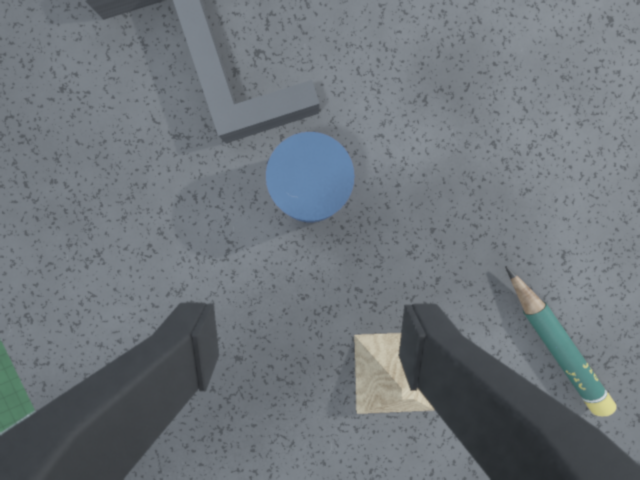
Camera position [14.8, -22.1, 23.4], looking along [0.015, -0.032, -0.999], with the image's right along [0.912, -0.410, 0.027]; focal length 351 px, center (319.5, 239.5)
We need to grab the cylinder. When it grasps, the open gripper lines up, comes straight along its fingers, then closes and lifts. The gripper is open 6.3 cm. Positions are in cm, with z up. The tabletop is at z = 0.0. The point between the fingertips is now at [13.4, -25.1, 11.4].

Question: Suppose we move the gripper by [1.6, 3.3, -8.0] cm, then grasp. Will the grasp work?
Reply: No

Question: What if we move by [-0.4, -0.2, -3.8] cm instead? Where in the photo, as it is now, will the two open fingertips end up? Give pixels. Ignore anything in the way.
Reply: [232, 314] and [372, 315]

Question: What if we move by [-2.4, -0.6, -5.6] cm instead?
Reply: [207, 329] and [333, 329]
